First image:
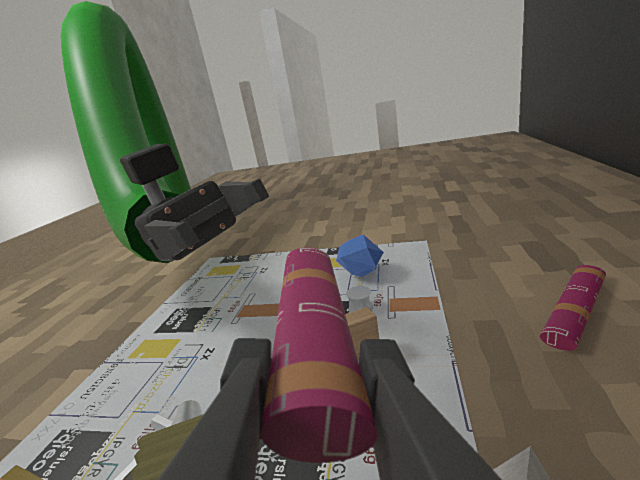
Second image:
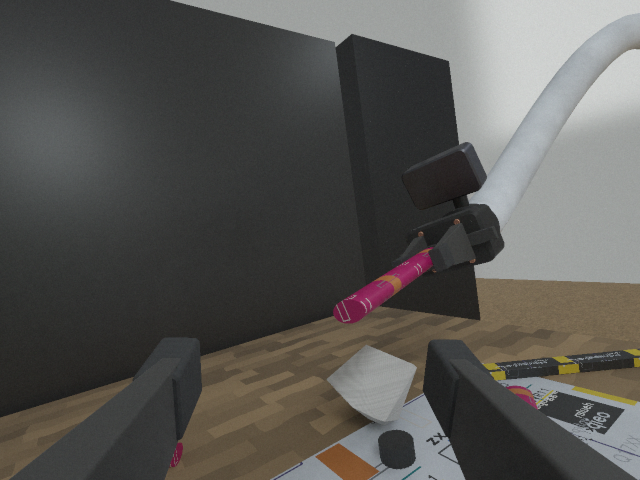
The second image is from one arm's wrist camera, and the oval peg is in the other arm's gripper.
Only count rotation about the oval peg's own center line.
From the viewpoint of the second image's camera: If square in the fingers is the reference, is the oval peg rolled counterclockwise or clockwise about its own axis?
Counterclockwise
